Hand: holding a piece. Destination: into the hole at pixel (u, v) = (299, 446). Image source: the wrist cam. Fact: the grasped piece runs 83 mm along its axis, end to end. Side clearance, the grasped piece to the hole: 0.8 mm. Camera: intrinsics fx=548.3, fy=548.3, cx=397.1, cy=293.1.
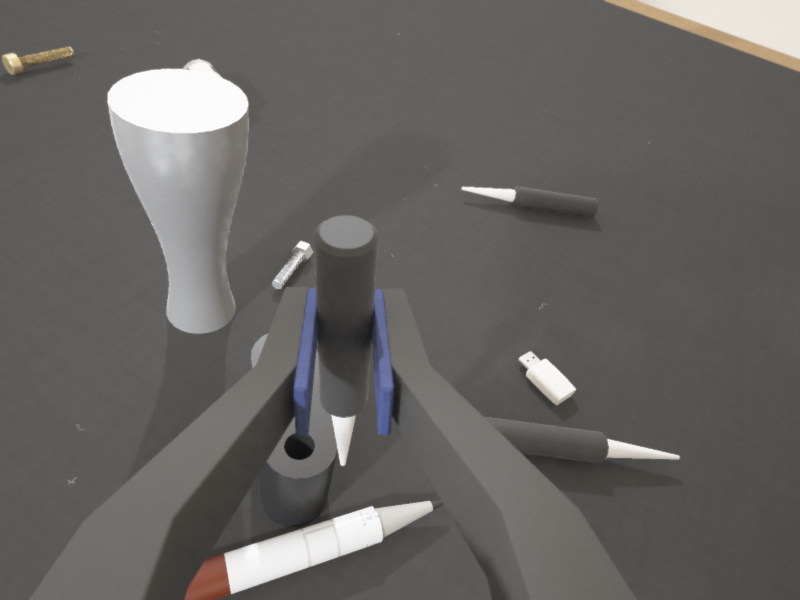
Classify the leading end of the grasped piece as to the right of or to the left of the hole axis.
right

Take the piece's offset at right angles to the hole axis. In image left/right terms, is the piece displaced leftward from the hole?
No

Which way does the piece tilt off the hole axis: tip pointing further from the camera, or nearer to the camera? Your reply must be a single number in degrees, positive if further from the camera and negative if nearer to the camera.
0

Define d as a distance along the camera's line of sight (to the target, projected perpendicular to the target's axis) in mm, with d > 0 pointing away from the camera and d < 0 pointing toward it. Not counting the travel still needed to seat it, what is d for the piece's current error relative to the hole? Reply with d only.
-4.2

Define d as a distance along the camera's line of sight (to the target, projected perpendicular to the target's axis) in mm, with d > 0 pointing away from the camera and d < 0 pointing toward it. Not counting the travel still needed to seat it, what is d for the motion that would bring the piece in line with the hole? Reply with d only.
4.2

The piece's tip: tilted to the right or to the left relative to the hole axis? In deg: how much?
6° right

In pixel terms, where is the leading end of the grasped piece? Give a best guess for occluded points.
x=343, y=463

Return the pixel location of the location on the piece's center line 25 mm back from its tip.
x=343, y=414

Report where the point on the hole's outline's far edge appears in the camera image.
x=302, y=432

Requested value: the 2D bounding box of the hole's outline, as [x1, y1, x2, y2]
[284, 432, 314, 460]

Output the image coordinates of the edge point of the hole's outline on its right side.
x=314, y=448

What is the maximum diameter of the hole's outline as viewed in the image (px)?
31

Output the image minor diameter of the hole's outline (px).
27

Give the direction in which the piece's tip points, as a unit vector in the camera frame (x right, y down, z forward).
[-0.08, 0.71, 0.70]

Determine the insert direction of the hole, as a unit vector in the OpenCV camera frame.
[-0.18, 0.70, 0.69]

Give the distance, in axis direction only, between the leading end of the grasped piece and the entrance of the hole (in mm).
1.3

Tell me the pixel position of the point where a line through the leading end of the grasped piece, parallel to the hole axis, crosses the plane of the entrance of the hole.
x=342, y=465

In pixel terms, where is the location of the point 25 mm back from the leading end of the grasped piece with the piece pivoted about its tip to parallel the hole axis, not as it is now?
x=353, y=415
